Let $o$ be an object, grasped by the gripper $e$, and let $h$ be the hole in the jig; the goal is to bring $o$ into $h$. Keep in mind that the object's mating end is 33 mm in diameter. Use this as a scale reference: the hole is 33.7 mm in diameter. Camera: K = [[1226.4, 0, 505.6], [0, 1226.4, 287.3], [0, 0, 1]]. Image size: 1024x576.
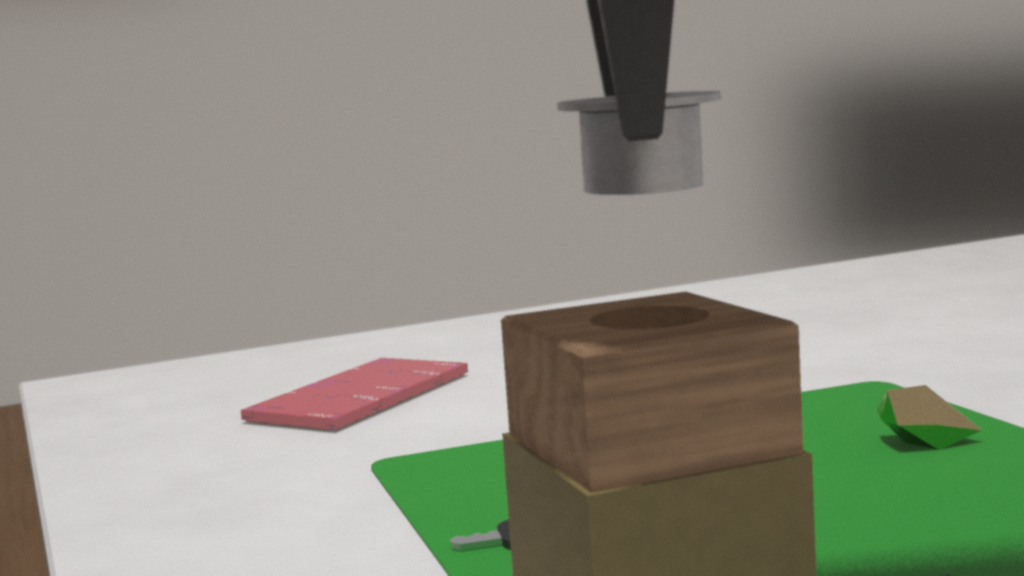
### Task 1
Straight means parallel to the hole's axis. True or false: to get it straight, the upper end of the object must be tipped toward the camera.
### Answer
False
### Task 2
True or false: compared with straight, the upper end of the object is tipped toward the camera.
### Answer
True
